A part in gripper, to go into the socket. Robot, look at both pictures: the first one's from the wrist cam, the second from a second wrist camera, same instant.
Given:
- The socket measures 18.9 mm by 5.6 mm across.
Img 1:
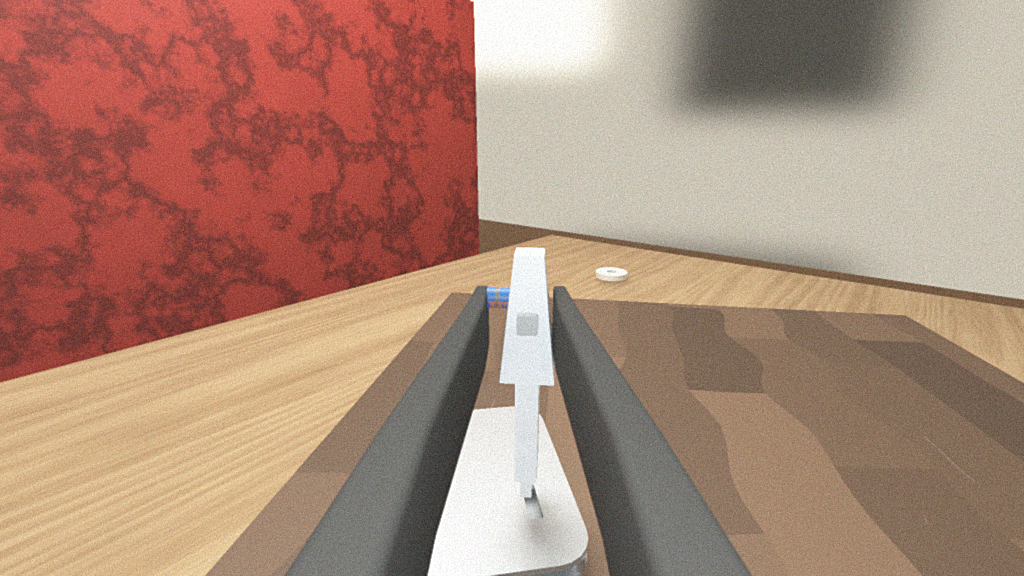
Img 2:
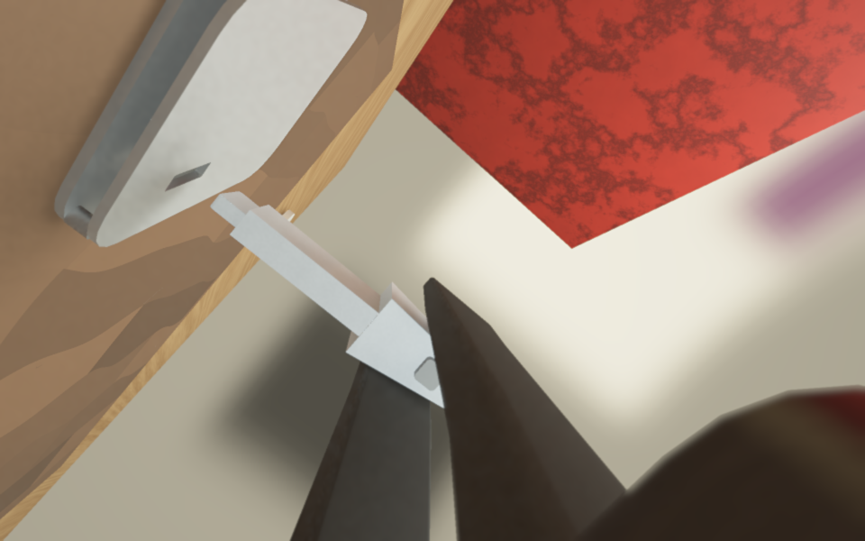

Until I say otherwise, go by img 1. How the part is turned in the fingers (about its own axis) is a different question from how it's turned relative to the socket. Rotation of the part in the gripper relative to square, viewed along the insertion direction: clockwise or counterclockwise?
Clockwise

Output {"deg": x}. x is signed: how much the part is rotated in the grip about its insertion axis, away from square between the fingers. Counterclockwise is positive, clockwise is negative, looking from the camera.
{"deg": -4}

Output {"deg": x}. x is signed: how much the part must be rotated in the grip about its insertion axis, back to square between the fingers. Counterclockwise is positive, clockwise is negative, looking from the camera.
{"deg": 4}

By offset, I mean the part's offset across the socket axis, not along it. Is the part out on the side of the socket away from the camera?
No

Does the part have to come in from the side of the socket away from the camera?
No

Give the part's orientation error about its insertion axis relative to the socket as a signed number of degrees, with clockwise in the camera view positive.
14°

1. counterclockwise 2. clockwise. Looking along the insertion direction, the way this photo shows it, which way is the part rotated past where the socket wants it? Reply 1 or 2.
2

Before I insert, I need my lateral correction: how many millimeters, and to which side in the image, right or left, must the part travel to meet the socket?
2.0 mm, right
